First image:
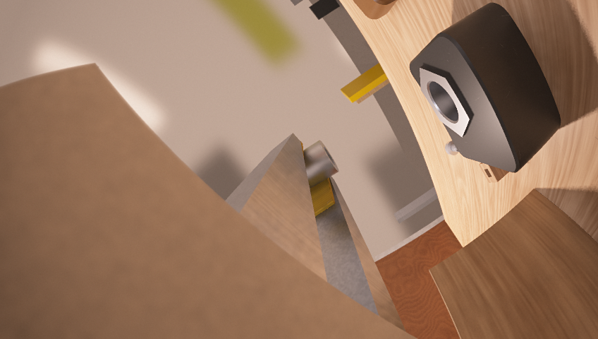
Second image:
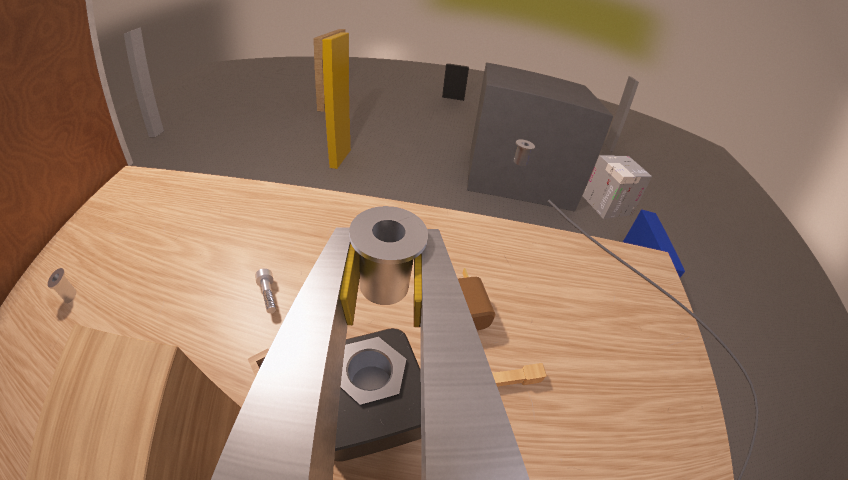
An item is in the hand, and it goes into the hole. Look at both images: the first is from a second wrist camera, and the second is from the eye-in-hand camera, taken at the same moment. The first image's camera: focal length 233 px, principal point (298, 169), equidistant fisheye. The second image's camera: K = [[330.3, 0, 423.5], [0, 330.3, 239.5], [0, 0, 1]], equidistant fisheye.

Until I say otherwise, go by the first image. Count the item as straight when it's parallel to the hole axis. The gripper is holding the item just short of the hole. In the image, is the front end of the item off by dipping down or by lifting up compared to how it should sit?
down
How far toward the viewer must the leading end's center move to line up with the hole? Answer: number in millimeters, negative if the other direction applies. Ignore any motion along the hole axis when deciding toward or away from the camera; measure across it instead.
2.9
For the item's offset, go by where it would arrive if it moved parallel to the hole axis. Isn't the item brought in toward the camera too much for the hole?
No
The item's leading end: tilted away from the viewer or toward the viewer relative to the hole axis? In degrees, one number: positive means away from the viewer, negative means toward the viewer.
1
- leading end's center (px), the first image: (329, 155)
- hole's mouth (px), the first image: (442, 102)
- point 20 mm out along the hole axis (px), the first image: (414, 122)
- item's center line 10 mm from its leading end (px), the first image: (313, 165)
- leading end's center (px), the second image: (384, 284)
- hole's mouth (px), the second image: (369, 369)
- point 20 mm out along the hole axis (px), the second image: (367, 353)
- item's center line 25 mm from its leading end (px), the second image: (388, 240)
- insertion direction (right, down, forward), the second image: [-0.08, 0.72, 0.69]
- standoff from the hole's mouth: 67.1 mm
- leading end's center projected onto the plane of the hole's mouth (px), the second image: (385, 358)
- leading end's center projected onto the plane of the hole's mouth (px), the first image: (429, 86)
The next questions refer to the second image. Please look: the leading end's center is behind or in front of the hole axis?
behind
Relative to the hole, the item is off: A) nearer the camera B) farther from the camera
B
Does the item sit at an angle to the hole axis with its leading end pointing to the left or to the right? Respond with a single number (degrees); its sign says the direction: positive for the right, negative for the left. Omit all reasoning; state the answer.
-3
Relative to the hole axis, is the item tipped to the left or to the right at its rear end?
right
